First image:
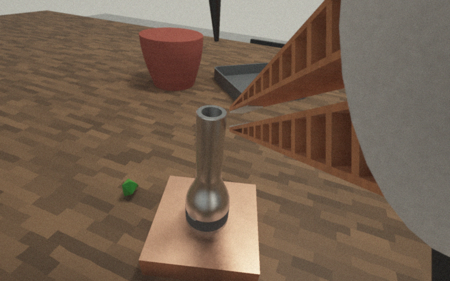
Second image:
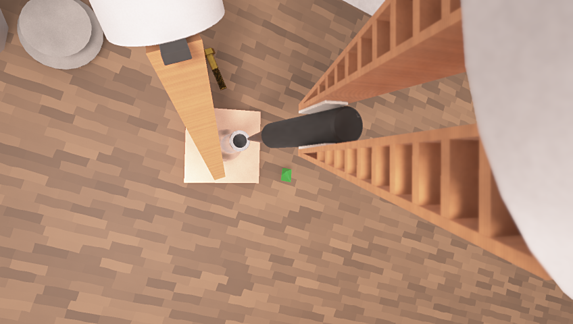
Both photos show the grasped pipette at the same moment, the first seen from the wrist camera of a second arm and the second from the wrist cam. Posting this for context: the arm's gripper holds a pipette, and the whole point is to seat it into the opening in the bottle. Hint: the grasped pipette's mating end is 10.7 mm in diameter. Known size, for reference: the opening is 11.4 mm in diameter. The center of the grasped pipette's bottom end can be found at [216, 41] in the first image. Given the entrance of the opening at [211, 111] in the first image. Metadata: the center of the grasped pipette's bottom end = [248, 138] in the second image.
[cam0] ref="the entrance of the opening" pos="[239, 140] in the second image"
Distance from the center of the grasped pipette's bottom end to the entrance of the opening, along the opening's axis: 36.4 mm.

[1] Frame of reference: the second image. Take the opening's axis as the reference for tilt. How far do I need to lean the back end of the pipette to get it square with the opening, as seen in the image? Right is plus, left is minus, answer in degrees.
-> -5.9°
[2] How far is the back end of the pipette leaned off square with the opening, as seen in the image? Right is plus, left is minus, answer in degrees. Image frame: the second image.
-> 5.9°
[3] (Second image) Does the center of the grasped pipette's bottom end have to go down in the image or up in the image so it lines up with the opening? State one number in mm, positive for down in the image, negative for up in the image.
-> -0.8
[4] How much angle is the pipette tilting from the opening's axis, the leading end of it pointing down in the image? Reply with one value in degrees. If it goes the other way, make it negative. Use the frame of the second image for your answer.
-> -1.1
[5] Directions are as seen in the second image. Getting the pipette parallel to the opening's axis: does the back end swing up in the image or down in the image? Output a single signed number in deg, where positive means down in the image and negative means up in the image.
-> -1.1
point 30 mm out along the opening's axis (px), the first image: [214, 55]
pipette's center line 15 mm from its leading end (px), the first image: [214, 3]
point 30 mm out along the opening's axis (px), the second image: [247, 138]
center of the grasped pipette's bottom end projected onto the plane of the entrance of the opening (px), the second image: [239, 141]
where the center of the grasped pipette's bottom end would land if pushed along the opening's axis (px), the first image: [213, 111]
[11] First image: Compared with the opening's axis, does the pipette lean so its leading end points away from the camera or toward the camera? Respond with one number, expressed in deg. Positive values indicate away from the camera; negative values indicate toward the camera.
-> -1.4
